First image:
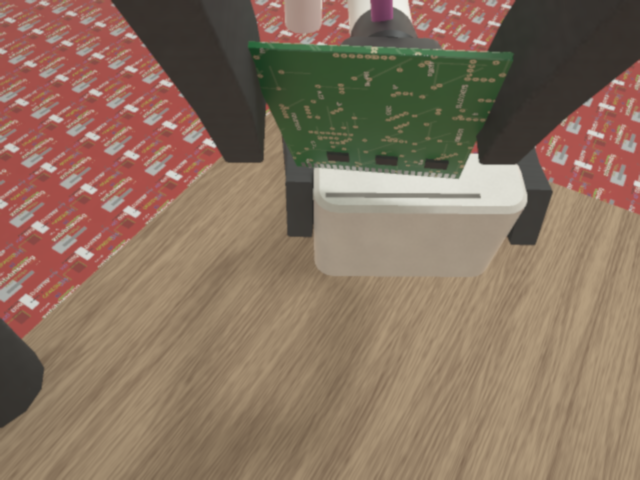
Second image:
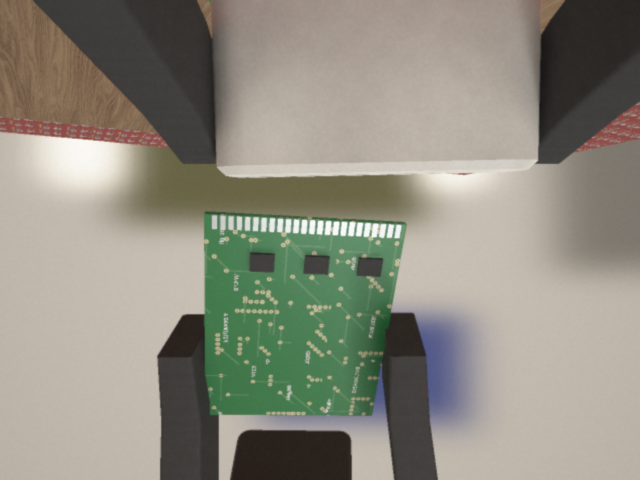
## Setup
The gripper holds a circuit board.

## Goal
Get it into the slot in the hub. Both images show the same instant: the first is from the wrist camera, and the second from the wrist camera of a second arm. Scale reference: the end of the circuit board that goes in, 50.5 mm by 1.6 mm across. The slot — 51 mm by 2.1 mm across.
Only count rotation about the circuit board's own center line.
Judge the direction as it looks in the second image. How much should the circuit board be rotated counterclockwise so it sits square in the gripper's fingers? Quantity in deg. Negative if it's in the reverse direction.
-7
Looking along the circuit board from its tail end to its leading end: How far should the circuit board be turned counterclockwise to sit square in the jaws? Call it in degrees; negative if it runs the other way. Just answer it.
7
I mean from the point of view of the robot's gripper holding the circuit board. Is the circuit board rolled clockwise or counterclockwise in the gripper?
Clockwise
